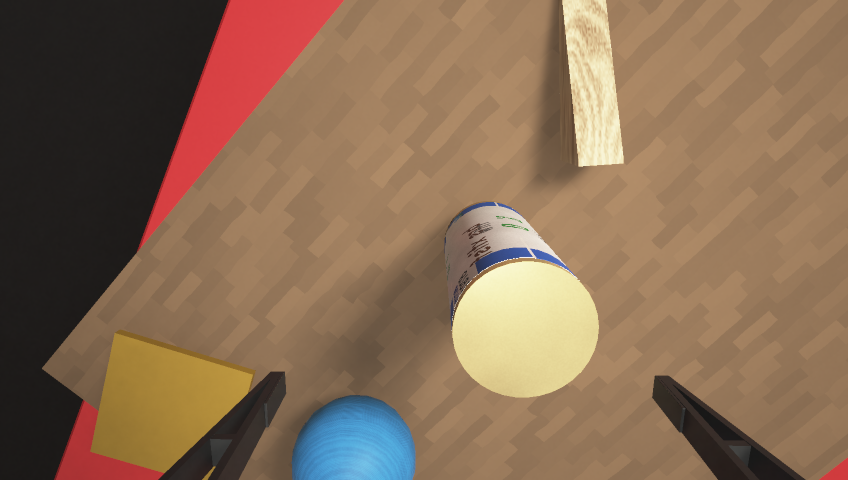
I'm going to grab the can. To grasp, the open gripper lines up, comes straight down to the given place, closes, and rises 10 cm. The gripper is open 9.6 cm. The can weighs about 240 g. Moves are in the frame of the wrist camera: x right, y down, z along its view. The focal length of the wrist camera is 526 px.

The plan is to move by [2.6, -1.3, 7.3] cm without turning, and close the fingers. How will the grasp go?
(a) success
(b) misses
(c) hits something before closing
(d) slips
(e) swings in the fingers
a

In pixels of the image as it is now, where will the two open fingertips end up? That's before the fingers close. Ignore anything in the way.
[397, 301] and [637, 303]

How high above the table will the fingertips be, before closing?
11.3 cm

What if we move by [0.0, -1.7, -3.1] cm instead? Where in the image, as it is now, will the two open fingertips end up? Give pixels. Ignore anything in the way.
[245, 340] and [720, 345]

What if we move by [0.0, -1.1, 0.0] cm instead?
[285, 341] and [653, 345]

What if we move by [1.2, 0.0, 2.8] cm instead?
[347, 358] and [653, 361]

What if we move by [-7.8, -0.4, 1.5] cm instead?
[33, 355] and [361, 358]
